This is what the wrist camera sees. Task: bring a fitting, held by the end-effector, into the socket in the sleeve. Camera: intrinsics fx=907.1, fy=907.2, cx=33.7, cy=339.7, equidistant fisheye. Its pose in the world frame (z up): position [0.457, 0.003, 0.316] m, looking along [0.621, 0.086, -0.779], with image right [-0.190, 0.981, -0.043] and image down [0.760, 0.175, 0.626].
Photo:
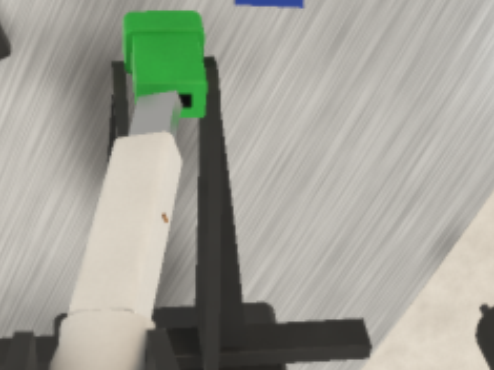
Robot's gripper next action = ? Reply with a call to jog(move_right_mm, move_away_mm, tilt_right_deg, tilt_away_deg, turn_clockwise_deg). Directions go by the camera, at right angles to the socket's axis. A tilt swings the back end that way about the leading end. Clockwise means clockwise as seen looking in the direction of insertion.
jog(2.2, 2.7, 13, 1, 20)
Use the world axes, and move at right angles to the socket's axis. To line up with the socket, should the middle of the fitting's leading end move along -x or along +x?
+x
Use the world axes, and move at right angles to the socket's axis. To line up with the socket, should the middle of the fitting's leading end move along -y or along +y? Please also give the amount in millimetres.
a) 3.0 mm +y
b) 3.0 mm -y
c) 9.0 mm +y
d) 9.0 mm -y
a
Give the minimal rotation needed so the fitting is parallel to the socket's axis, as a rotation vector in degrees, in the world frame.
[-12, -3, 3]
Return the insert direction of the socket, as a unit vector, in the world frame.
[-0.26, -0.07, -0.96]
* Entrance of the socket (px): x=171, y=101
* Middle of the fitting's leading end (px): x=160, y=99
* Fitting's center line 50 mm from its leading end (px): x=115, y=293
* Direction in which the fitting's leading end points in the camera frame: [0.24, -0.80, 0.55]
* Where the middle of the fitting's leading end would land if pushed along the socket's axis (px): x=159, y=92
